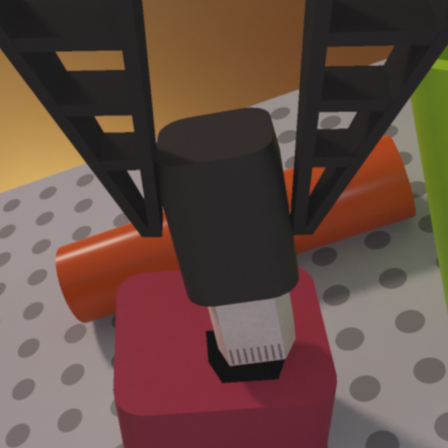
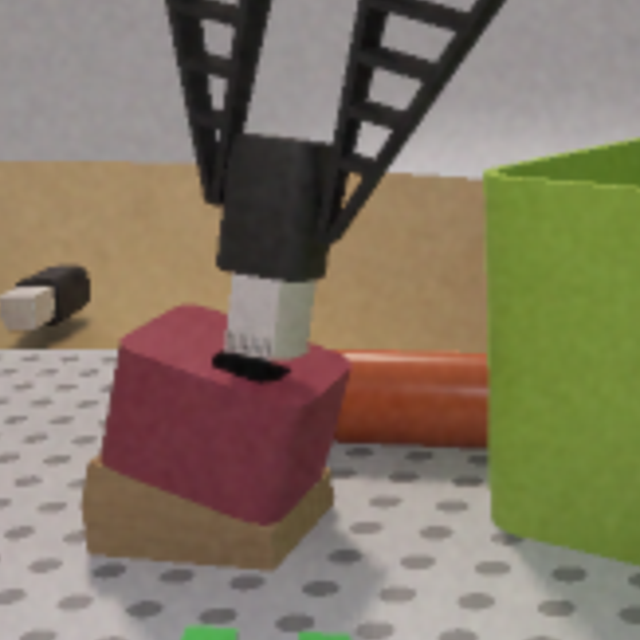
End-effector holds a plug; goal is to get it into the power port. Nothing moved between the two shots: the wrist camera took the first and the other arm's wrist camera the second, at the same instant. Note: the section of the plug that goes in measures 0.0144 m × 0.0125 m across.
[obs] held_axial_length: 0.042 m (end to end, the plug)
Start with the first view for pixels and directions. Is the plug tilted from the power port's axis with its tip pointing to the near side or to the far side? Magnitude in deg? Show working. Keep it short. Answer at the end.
If it were straight, the plug would be seen about 41° from end-on
It's seen about 48° from end-on
Its rear end leans 48 - 41 = 7° to the far side, so its tip points to the near side
Final answer: Near side, 7°
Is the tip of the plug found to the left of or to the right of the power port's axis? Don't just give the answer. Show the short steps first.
Tip at (256, 339), power port at (246, 353)
Gap along the axis ≈ 3.7 mm
Pushed straight in, it lands at (256, 352)
Its miss has a component of 9.7 px right
Scale that way ≈ 5.29 px/mm
Offset = 9.7 / 5.29 = 1.8 mm
Final answer: Right
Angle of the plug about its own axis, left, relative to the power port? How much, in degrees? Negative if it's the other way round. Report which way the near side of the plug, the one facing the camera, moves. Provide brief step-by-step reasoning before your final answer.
Across its tip, its midline runs from (218, 344) to (295, 334)
Matched to the power port, that would run from (218, 346) to (295, 332)
So it's rolled about 4° left
Final answer: 4
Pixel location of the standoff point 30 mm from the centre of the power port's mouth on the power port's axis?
(248, 234)
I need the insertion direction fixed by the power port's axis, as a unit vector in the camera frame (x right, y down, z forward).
[0.02, 0.73, 0.68]
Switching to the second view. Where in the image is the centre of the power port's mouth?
(248, 366)
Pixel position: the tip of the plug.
(261, 352)
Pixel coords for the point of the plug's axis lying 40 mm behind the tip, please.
(285, 150)
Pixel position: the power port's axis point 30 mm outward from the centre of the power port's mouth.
(281, 224)
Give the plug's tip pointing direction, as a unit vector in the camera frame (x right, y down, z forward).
[-0.13, 0.92, 0.36]
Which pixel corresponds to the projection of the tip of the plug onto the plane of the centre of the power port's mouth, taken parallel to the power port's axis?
(257, 369)
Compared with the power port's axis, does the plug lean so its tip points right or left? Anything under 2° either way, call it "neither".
Right
